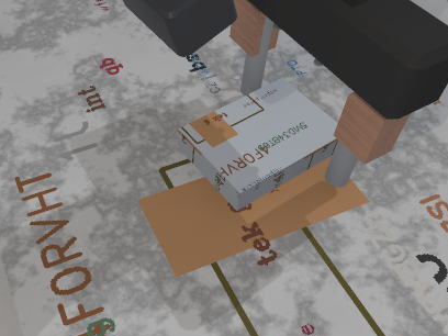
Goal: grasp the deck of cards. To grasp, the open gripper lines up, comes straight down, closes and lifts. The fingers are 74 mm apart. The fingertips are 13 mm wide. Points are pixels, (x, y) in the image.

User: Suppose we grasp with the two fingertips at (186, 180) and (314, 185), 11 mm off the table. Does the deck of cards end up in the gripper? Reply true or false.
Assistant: false
